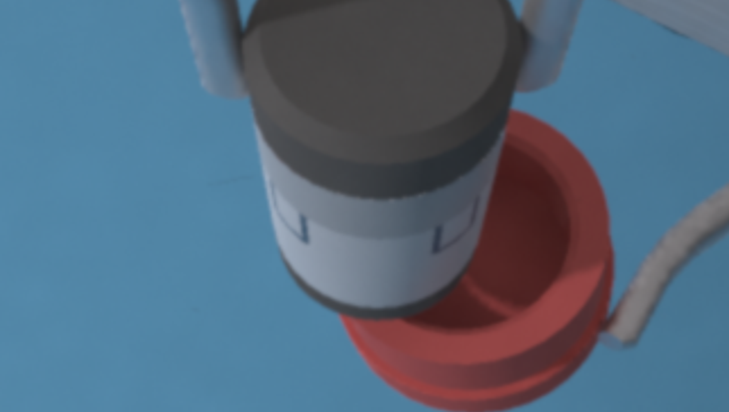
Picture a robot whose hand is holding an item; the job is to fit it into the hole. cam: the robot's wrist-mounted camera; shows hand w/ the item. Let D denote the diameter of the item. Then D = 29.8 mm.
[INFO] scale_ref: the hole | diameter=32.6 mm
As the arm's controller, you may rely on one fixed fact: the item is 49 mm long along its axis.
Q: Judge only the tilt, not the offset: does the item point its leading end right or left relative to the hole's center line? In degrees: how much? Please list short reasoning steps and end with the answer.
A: Leading end at (376, 232)
30 mm back along its center line: (379, 127)
If it were straight, that would be at (337, 132)
The difference has a component of 41.6 px right
At about 8.16 px/mm, that's 41.6 / 8.16 = 5.1 mm
Its back end leans asin(5.1 / 30) = 10° that way, so its leading end points left
Answer: left, 10 degrees
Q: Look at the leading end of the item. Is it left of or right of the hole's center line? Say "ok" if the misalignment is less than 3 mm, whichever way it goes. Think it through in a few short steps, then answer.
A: Leading end at (376, 232), hole at (461, 225)
Gap along the axis ≈ 4.8 mm
Pushed straight in, it lands at (381, 244)
Its miss has a component of 82.3 px left
Scale that way ≈ 6.53 px/mm
Offset = 82.3 / 6.53 = 12.6 mm
Answer: left
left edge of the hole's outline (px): (359, 255)
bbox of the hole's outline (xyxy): [357, 133, 570, 326]
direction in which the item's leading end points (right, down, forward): [0.03, 0.43, 0.90]
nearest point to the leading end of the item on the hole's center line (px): (458, 212)
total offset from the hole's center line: 12.6 mm
